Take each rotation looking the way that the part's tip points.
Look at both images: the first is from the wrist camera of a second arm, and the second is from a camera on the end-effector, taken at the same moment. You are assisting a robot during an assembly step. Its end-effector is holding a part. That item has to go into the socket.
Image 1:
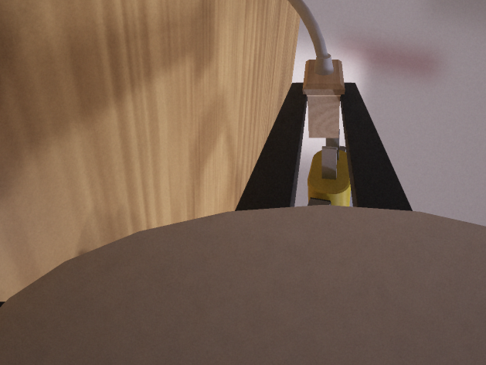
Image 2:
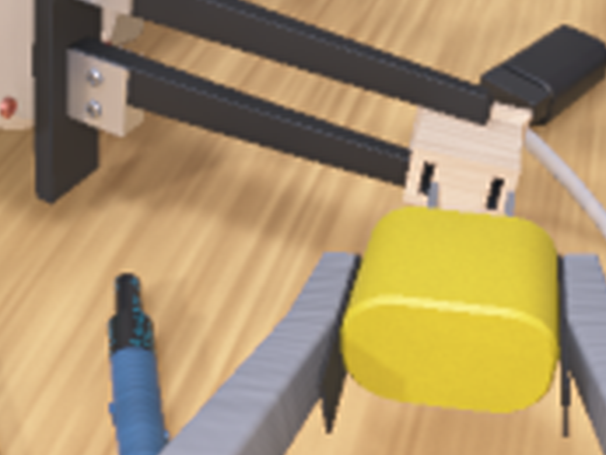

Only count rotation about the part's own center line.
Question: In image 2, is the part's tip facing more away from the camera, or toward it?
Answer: away
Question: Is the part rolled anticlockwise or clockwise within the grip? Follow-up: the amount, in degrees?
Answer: 6° clockwise
